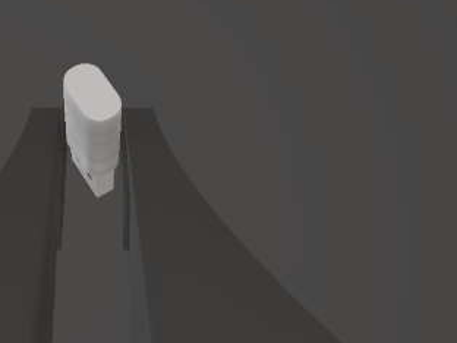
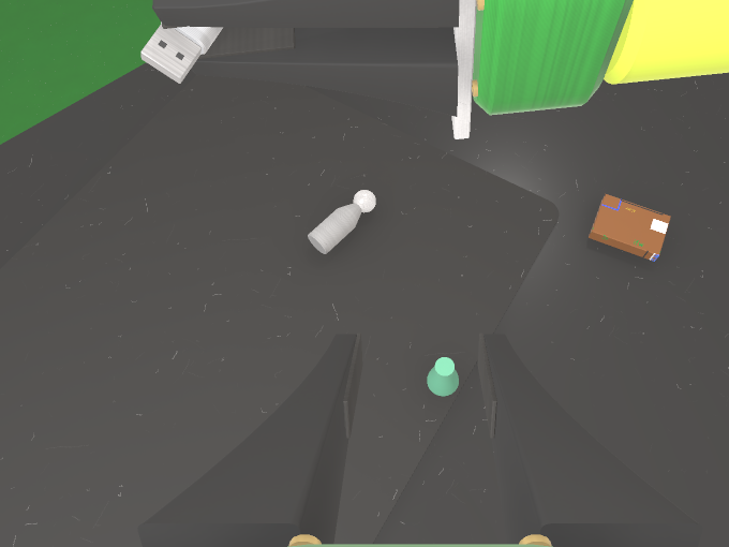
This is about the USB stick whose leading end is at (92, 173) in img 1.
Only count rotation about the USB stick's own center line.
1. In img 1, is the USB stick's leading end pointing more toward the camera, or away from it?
away
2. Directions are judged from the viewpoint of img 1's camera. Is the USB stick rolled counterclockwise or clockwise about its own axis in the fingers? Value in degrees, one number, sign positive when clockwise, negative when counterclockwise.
-31
